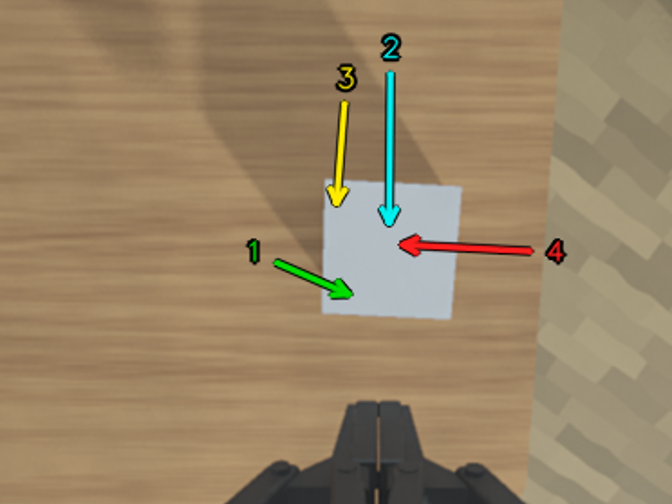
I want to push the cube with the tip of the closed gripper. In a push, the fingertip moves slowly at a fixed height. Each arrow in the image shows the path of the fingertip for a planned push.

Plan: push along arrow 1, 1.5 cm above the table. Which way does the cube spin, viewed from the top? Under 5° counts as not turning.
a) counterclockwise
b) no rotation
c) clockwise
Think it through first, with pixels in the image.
The push goes from [276, 262] to [348, 294].
In the image, it goes mostly right.
The center of mass is at [389, 245].
The push's line passes below the center of mass.
Pushing right, below the center of mass, turns it counterclockwise.
Answer: a
